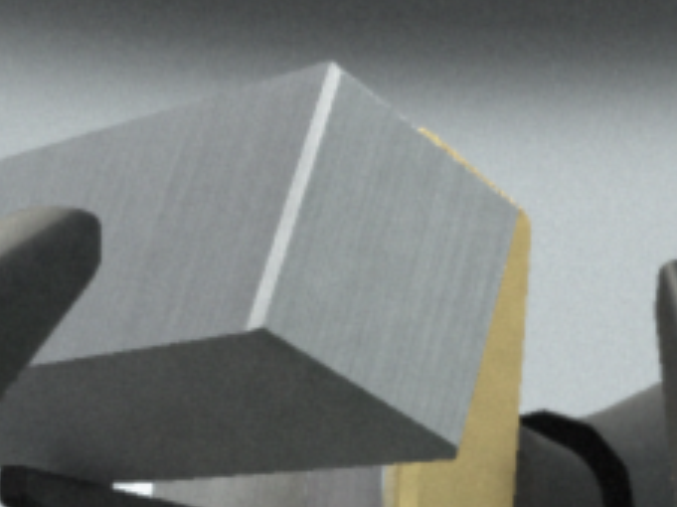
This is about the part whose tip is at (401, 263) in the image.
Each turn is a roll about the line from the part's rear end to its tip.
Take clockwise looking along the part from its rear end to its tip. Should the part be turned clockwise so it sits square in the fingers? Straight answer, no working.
yes

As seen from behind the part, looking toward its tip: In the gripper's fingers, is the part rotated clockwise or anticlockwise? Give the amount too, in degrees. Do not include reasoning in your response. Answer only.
anticlockwise, 14°

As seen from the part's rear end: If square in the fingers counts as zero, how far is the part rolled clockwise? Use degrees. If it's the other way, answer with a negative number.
-14
